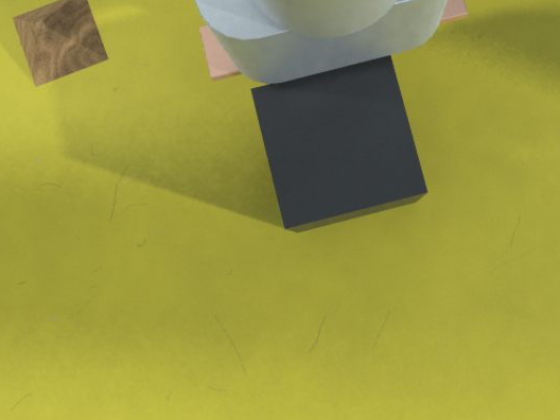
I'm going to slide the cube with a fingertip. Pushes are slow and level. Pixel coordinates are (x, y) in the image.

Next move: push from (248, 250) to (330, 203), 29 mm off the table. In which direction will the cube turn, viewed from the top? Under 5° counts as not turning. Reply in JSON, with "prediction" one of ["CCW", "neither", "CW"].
{"prediction": "CCW"}

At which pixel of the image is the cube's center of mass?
(340, 150)
